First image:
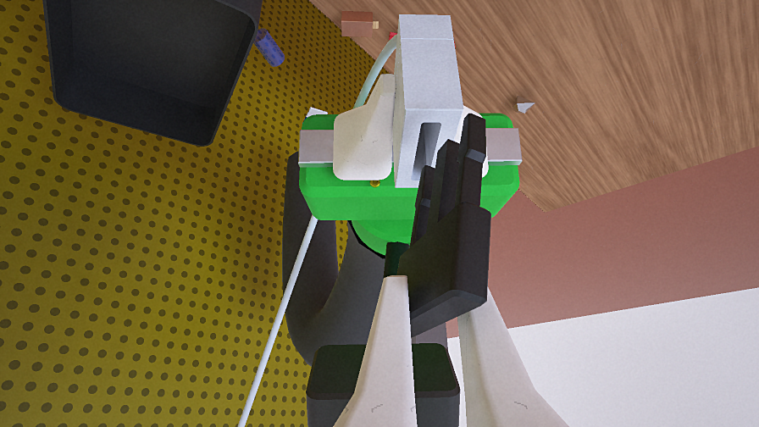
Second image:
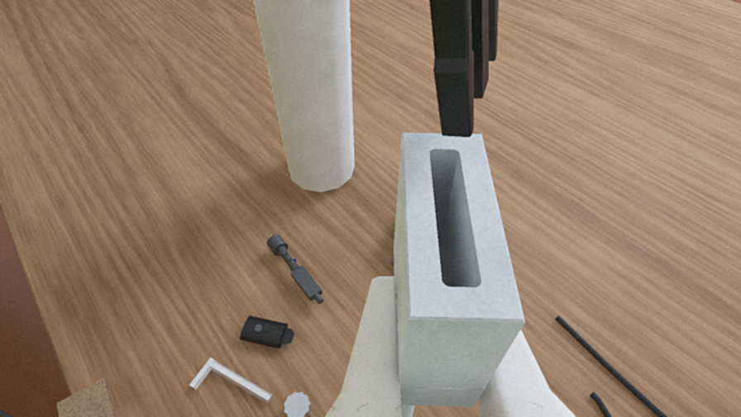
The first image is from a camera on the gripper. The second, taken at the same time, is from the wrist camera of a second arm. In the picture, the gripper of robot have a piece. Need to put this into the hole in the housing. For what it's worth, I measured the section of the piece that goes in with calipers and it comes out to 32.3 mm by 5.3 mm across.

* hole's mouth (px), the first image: (424, 154)
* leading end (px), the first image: (450, 147)
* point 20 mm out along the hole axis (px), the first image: (429, 205)
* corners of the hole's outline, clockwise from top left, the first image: (421, 122), (442, 122), (427, 180), (410, 180)
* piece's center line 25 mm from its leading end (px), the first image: (442, 220)
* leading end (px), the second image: (471, 90)
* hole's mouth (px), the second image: (451, 208)
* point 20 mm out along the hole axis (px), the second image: (471, 120)
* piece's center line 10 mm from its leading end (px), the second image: (470, 41)
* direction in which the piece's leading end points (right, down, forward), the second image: [0.19, 0.68, 0.70]
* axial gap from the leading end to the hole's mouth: 12.0 mm
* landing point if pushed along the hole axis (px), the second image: (461, 139)
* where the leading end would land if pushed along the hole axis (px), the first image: (447, 114)
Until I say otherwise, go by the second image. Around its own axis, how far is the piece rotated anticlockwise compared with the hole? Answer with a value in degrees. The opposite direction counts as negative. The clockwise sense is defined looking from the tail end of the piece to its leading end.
-18
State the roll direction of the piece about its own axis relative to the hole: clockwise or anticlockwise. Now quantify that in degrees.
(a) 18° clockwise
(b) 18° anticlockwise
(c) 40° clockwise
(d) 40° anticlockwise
a
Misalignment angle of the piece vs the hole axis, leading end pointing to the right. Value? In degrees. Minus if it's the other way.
12
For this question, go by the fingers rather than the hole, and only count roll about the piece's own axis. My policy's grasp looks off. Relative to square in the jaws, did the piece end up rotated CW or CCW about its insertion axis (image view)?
CW
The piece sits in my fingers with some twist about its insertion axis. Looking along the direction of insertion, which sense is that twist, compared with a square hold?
Clockwise
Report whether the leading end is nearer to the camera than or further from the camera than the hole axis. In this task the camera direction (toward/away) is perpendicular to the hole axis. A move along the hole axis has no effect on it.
further
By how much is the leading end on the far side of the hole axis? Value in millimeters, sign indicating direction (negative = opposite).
20.6
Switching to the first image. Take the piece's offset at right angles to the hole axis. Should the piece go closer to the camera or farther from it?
Farther
